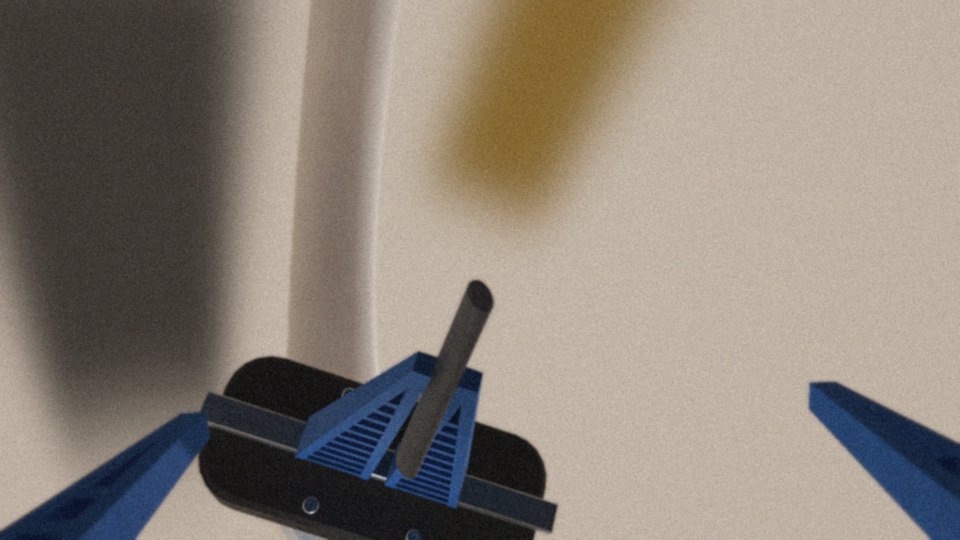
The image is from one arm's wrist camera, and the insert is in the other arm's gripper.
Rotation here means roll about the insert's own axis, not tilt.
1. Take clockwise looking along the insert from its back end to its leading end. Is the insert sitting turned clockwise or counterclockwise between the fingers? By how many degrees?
clockwise, 18°

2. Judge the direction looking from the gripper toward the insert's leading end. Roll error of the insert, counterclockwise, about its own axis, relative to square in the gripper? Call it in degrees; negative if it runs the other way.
-18

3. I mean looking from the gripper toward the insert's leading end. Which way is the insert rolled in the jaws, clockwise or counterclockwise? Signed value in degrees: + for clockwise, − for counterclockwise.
18

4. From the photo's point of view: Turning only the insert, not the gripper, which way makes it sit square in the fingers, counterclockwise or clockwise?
clockwise
